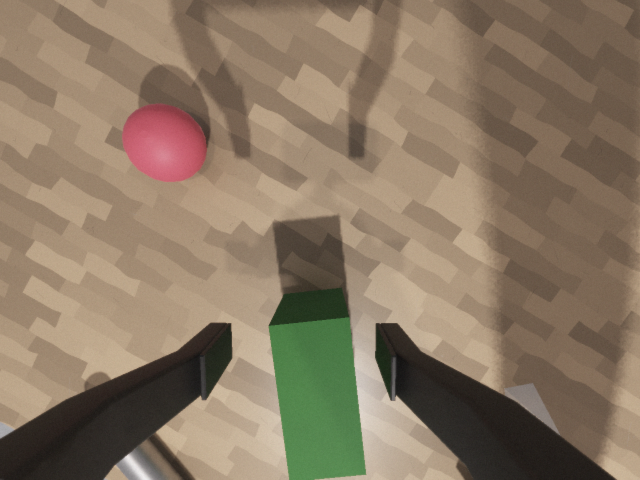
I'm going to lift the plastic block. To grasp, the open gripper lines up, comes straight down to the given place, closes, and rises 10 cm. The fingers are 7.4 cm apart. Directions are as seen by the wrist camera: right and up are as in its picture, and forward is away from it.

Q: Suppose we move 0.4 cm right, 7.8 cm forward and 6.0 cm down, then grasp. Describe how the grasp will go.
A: It's held firmly, and lifts cleanly.

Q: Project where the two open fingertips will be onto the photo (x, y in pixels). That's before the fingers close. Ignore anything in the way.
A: (267, 381) and (361, 381)

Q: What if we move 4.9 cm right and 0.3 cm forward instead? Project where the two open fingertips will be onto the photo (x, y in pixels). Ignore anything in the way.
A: (325, 338) and (466, 338)

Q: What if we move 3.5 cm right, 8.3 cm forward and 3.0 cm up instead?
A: (306, 267) and (398, 267)

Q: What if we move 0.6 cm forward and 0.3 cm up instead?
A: (235, 330) and (373, 330)

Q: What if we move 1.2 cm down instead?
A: (232, 364) and (375, 364)

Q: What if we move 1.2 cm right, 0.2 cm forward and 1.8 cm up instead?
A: (256, 305) and (397, 305)

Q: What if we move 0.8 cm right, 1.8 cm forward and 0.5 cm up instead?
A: (255, 321) and (382, 321)

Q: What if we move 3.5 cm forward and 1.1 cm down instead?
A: (249, 338) and (364, 338)

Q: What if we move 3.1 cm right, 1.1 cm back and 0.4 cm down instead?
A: (290, 355) and (444, 356)
